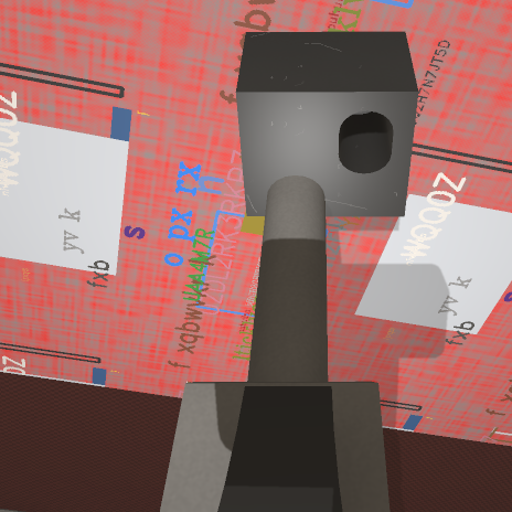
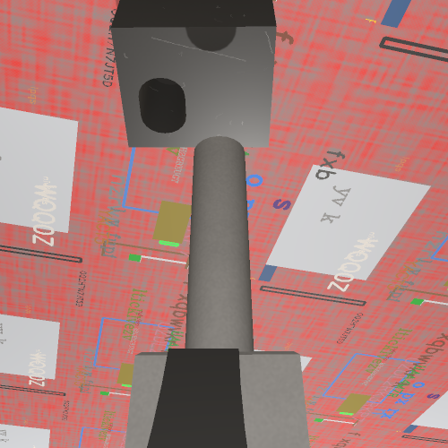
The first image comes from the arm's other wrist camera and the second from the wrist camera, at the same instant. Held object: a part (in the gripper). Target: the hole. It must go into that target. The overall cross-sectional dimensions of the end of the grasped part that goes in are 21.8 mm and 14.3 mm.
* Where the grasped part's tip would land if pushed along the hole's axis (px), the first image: (298, 143)
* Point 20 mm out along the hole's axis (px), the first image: (370, 193)
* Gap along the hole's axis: 0.0261 m
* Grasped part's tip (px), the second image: (219, 161)
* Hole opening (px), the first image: (365, 143)
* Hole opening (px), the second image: (162, 106)
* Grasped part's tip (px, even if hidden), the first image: (296, 209)
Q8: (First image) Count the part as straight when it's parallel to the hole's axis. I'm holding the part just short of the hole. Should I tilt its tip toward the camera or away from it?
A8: Toward the camera.
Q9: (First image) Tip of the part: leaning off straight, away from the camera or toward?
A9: Away
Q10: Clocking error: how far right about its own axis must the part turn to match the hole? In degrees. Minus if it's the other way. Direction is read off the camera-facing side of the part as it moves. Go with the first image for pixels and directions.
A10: 2
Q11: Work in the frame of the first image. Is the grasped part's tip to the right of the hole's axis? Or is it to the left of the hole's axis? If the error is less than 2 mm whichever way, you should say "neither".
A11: Left
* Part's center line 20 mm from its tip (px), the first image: (294, 267)
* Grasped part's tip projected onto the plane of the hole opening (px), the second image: (220, 106)
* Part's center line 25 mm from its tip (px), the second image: (219, 235)
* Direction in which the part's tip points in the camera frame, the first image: [0.04, -0.52, 0.85]
